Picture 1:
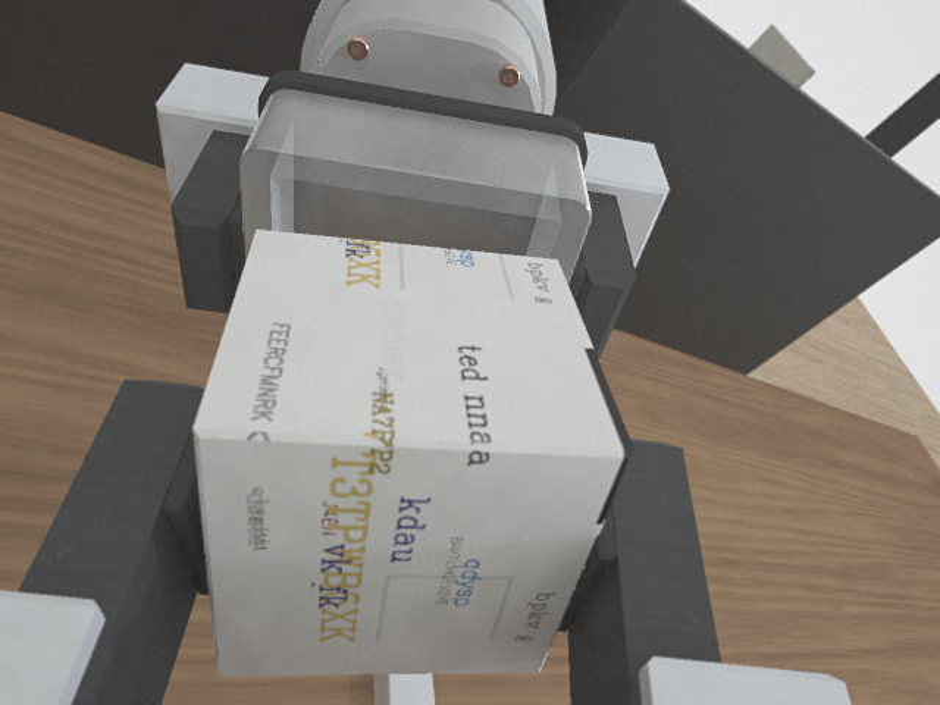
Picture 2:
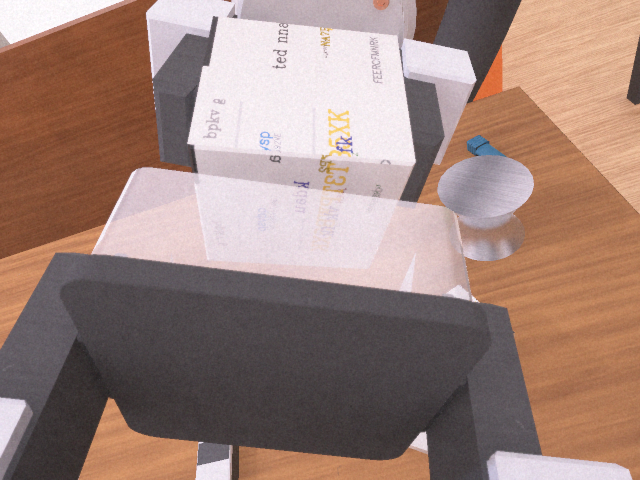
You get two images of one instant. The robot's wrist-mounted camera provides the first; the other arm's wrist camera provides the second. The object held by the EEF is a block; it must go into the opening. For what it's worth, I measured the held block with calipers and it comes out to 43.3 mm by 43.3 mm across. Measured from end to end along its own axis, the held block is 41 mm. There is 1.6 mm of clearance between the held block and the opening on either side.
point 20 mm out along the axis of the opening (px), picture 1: (394, 390)

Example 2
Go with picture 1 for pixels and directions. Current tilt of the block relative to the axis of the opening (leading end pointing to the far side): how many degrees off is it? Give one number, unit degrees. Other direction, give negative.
9
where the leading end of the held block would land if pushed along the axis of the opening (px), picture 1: (405, 296)
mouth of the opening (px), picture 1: (403, 307)
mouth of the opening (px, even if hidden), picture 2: (286, 284)

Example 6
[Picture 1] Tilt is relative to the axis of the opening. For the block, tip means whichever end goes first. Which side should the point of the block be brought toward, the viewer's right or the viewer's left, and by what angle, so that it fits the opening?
The viewer's right, 5°

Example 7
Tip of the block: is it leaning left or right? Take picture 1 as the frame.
Left.
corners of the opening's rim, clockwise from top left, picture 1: (270, 176), (561, 221), (502, 404), (276, 376)
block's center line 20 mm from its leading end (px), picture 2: (297, 154)
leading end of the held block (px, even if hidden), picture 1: (397, 361)

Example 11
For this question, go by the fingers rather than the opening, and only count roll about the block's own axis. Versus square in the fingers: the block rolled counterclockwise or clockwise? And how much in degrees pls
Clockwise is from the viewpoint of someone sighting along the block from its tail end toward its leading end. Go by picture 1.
1° clockwise
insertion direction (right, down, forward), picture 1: [0.01, -0.71, 0.70]

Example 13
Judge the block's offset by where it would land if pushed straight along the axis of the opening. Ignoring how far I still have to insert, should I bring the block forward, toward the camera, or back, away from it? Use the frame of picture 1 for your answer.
I should bring it back.

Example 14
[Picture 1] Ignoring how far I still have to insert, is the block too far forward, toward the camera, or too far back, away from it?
It's too far forward.
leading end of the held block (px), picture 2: (295, 220)
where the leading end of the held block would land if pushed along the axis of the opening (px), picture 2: (288, 276)
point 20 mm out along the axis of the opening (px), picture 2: (296, 216)

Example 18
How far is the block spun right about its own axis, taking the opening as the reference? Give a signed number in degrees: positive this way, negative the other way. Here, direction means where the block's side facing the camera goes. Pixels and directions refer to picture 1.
0

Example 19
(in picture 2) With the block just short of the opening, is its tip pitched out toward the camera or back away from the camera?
Back away from the camera

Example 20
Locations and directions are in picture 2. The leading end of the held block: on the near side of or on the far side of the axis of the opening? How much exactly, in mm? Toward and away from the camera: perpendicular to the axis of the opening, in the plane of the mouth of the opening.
3 mm to the near side

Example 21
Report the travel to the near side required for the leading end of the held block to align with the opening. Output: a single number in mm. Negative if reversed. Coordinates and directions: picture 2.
-3
